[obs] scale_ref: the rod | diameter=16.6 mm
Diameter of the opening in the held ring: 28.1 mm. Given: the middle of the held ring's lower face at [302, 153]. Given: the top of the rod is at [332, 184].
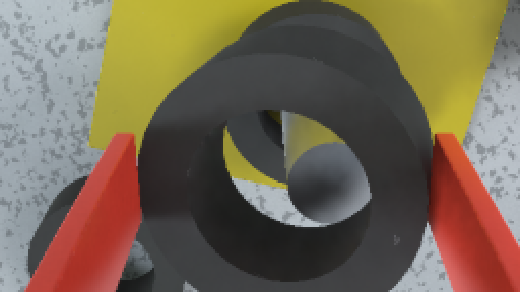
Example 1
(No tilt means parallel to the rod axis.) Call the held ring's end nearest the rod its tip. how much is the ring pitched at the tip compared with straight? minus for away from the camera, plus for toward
-2.8°

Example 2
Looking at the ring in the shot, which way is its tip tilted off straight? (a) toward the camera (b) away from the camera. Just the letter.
b

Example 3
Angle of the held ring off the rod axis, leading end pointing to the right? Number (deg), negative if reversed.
14.3

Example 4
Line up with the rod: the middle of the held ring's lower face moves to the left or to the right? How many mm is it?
Right, 4.3 mm

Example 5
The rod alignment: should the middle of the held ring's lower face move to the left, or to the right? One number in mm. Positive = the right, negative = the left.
4.3

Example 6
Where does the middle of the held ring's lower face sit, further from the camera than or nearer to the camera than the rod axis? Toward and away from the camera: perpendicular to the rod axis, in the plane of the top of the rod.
Nearer

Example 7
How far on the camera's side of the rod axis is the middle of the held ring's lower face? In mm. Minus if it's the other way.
9.9

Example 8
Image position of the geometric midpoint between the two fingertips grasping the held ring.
[284, 176]

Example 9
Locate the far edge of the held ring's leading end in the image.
[322, 267]

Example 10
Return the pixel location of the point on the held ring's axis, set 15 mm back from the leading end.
[282, 189]

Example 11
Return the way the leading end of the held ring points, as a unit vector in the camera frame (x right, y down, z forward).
[0.22, -0.36, 0.91]

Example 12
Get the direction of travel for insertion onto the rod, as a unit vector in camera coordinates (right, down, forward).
[-0.03, -0.37, 0.93]

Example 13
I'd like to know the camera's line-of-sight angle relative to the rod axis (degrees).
24.9°

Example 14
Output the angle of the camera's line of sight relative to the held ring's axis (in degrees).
24.5°

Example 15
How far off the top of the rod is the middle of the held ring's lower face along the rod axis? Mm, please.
7.0 mm

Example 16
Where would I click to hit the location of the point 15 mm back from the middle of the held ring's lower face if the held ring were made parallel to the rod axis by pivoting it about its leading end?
[307, 190]

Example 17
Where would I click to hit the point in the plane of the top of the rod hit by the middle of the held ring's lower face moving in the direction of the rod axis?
[300, 138]

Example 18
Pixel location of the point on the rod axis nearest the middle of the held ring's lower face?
[336, 200]
